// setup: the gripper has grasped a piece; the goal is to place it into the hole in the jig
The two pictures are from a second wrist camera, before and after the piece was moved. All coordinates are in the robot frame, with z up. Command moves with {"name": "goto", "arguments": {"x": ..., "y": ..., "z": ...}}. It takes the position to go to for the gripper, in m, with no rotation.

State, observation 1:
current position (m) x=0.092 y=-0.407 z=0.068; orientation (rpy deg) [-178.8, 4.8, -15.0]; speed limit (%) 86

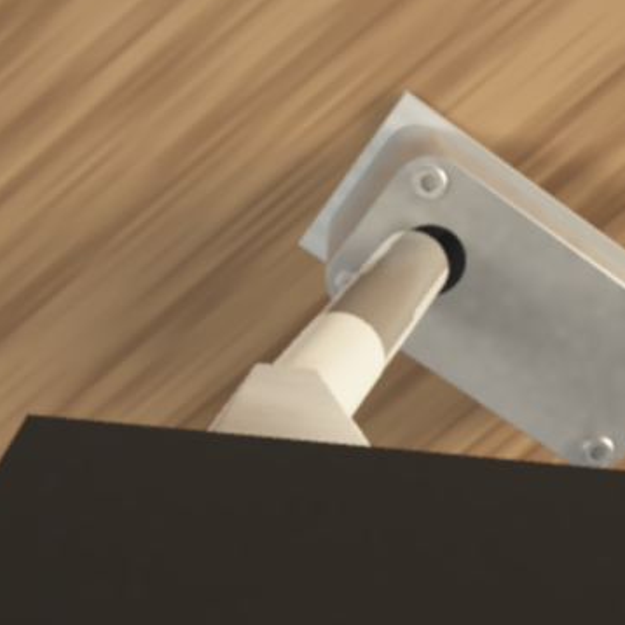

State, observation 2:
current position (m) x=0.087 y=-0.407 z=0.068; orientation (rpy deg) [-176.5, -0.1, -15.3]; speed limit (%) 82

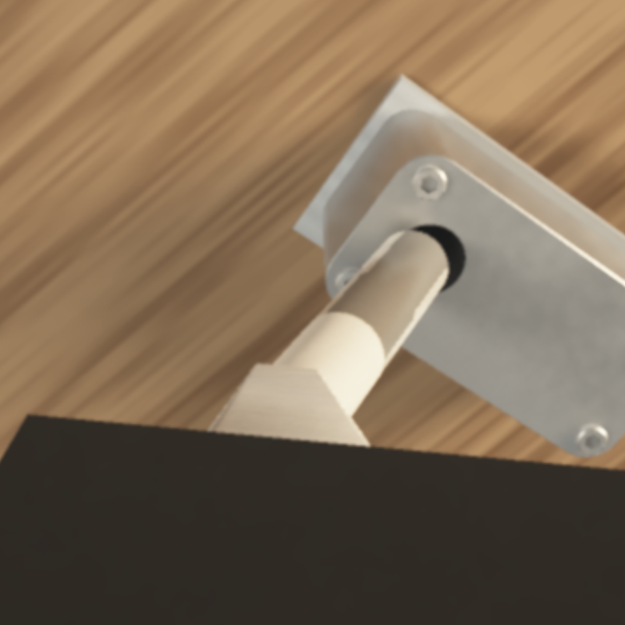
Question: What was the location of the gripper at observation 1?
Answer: x=0.092 y=-0.407 z=0.068
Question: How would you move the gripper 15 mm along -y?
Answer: {"name": "goto", "arguments": {"x": 0.087, "y": -0.422, "z": 0.068}}
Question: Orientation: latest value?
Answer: [-176.5, -0.1, -15.3]
